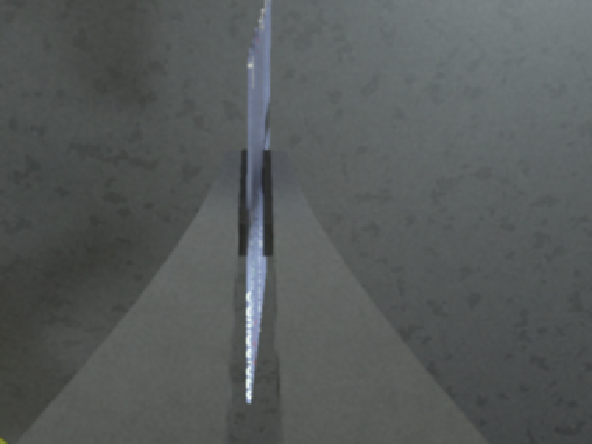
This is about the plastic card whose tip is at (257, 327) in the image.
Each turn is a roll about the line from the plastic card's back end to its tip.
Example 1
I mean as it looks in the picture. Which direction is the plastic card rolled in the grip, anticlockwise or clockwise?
Clockwise
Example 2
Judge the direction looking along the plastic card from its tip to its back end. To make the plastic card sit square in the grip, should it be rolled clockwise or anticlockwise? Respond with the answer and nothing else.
Clockwise
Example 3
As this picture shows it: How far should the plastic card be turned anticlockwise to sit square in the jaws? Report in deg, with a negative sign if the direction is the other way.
5
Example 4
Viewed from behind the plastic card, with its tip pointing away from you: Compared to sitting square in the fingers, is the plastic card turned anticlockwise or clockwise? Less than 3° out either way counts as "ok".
Clockwise
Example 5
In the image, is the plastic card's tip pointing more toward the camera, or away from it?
Away
